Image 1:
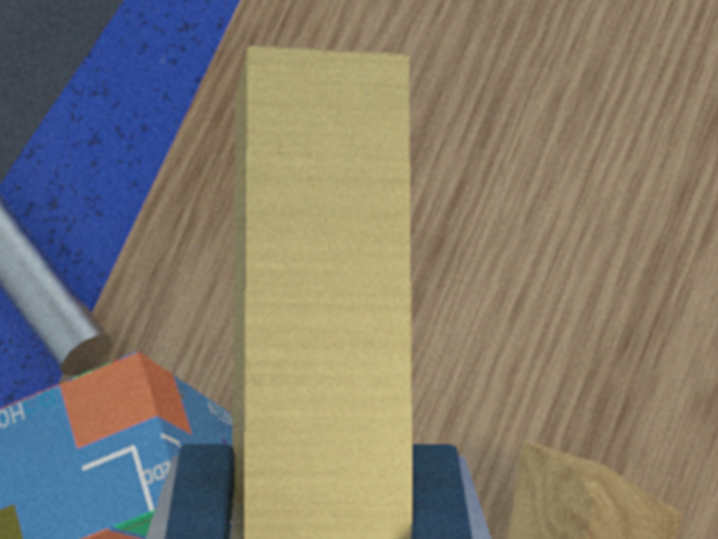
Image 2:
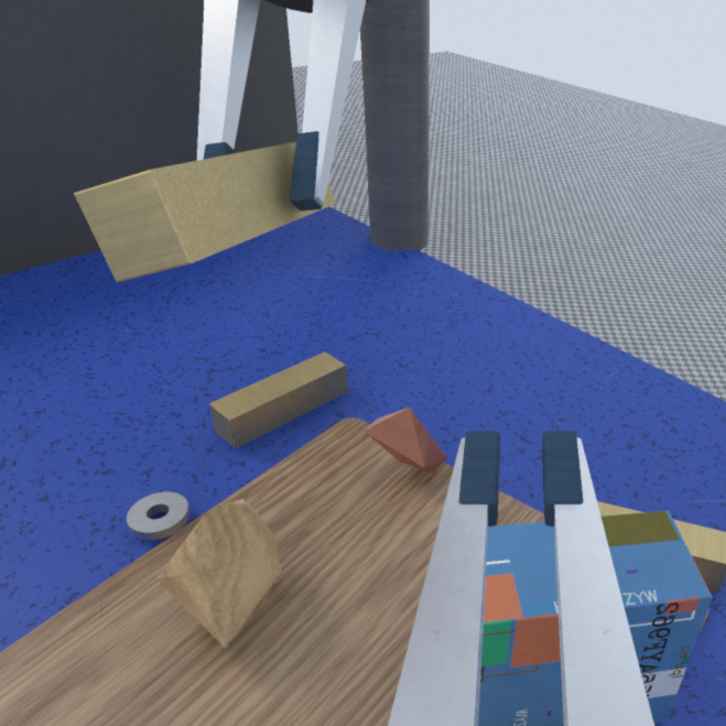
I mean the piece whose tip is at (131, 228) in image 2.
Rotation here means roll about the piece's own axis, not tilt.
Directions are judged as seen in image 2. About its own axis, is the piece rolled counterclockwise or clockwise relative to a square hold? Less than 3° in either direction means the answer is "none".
counterclockwise
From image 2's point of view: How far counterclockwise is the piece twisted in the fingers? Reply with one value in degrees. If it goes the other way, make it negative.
9
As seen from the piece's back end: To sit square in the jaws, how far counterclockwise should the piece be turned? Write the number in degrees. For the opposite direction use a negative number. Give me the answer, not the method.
9
